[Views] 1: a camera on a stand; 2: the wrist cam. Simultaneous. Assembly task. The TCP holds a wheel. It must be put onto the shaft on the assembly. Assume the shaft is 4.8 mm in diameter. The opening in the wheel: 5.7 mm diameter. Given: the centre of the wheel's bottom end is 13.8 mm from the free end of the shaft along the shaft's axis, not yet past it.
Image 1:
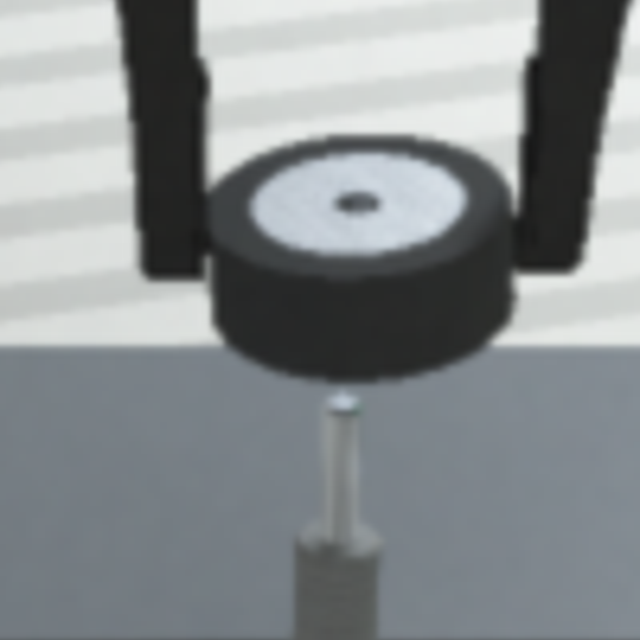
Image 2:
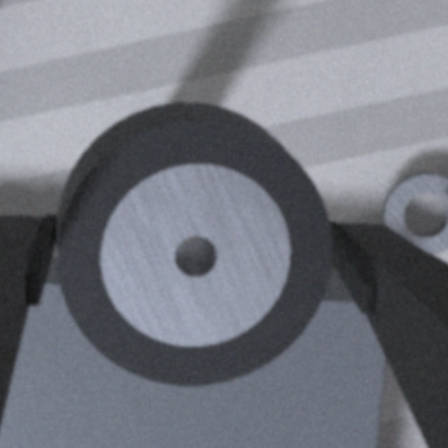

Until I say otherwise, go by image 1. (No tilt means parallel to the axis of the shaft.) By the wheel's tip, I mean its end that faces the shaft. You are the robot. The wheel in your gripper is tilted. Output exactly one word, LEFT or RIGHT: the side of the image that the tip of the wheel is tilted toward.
RIGHT

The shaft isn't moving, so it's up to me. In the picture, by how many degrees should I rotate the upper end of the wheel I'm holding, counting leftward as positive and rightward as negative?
-5°

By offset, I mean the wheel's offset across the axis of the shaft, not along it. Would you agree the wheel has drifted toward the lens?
Yes

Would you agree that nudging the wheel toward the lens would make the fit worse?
Yes
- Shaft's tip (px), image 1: (342, 402)
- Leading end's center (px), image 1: (364, 310)
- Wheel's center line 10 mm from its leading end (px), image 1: (359, 237)
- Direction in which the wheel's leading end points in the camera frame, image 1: [0.05, 0.90, 0.43]
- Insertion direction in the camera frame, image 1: [-0.03, 0.89, 0.45]
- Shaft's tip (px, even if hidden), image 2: (192, 213)
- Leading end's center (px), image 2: (183, 225)
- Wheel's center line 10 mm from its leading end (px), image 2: (191, 246)
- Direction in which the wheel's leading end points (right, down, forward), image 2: [-0.06, -0.19, 0.98]
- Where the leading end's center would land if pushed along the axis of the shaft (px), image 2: (180, 203)
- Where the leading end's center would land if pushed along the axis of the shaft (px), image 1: (360, 408)

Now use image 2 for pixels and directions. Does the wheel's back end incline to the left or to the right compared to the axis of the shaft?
Right
